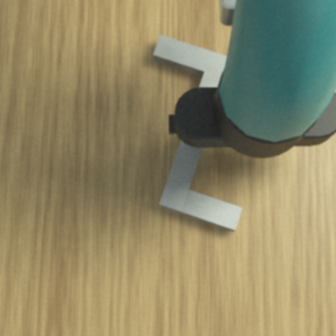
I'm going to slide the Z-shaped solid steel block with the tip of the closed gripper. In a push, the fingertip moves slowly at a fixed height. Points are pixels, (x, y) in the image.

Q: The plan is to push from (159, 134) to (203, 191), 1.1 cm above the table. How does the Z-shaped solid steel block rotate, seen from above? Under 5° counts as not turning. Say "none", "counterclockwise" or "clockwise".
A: counterclockwise
